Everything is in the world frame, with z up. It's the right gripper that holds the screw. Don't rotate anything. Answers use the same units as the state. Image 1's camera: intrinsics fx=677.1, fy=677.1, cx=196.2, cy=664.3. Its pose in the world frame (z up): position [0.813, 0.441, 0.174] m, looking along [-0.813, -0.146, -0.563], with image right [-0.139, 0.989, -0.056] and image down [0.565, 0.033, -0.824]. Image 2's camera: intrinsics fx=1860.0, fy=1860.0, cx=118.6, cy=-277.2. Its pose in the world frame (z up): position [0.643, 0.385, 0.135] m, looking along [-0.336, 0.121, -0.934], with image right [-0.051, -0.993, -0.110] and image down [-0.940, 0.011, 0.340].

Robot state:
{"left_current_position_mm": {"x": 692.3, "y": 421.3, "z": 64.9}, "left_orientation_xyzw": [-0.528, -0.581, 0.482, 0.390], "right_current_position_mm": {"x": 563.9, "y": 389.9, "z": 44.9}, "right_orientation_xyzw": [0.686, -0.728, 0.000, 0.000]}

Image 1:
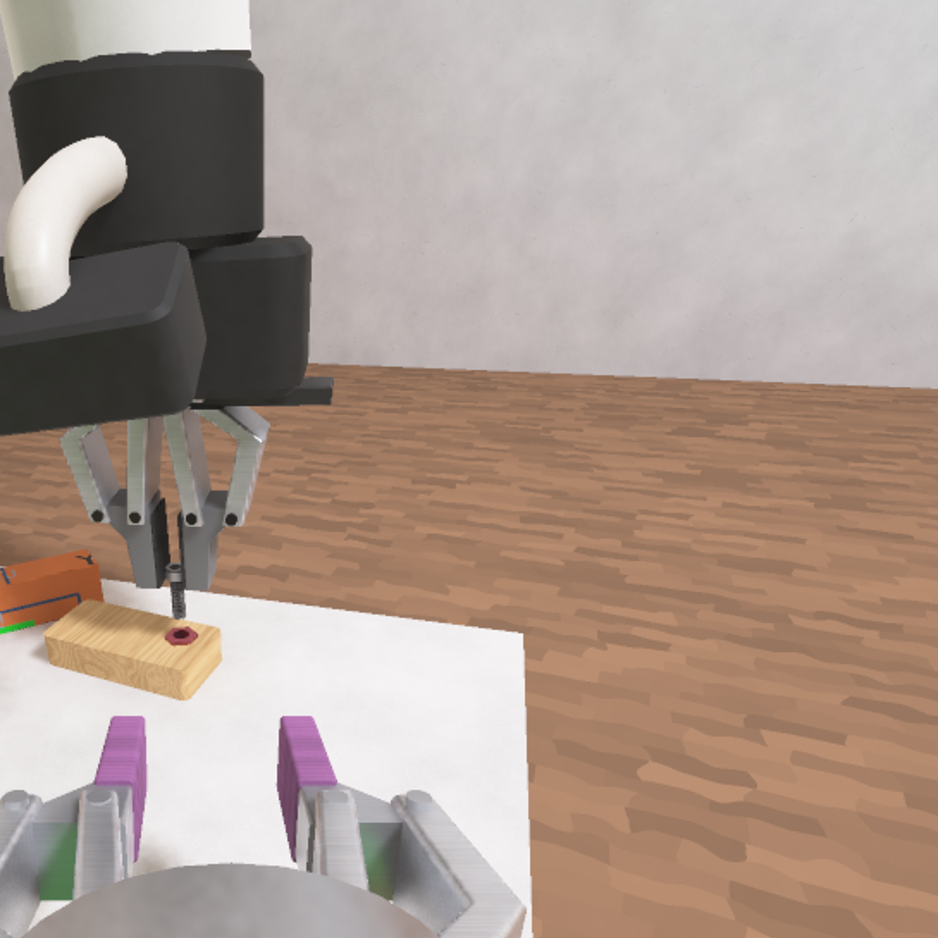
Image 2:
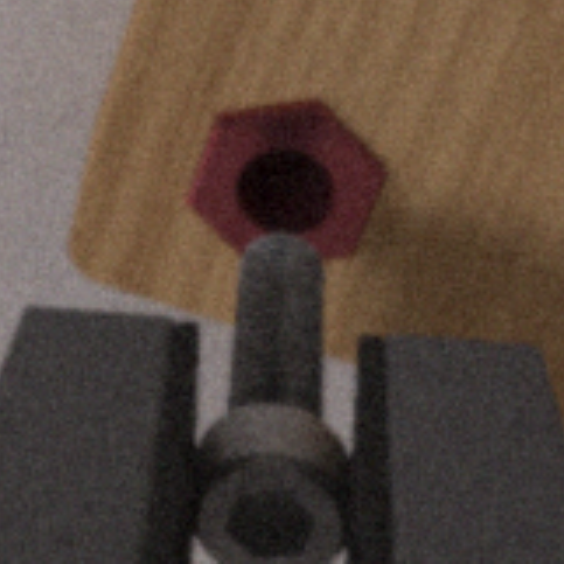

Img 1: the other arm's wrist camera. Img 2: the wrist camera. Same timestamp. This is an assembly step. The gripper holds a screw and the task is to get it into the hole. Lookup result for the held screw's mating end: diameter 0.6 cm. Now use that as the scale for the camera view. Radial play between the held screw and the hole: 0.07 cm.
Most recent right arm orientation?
[0.686, -0.728, 0.000, 0.000]
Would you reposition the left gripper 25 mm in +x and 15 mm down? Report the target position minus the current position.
{"x": 25.0, "y": 0.0, "z": -15.0}
